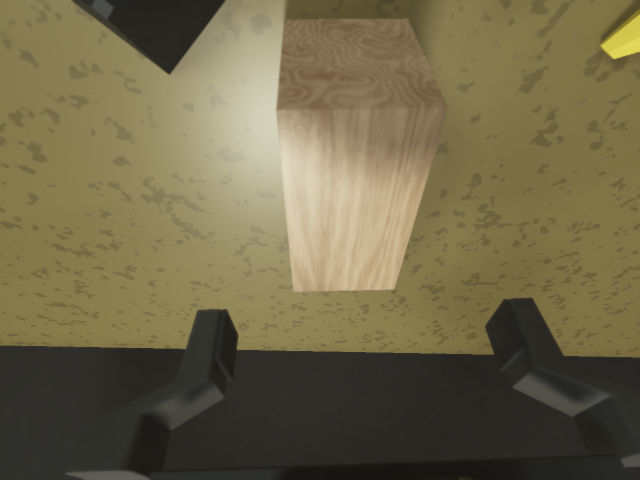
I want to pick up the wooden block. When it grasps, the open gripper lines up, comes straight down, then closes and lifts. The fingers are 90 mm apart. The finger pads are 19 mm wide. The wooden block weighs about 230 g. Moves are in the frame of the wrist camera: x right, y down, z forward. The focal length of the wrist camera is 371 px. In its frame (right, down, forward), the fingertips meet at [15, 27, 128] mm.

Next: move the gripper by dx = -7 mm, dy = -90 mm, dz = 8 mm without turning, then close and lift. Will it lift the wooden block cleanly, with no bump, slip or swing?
Yes
